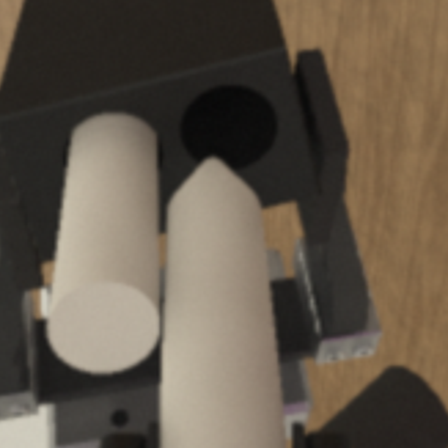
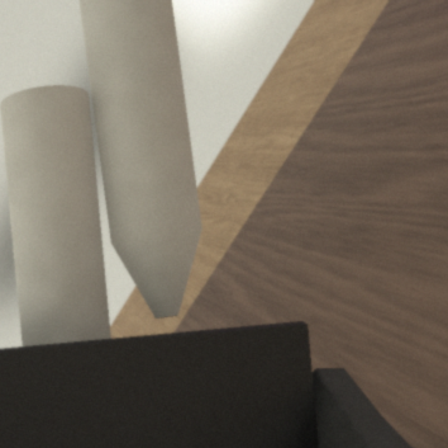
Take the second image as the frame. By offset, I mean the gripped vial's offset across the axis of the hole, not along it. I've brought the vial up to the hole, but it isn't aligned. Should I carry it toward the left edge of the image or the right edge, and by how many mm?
The right edge, 2 mm
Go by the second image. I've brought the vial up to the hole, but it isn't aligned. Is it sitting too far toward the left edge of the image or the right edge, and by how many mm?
The left edge, 2 mm
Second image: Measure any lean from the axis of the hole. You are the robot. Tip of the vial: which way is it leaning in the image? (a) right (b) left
a
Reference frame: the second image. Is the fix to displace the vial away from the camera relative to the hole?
Yes
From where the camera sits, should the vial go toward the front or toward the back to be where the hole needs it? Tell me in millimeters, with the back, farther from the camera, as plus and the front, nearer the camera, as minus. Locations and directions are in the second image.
+7 mm
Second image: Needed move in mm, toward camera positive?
-7 mm
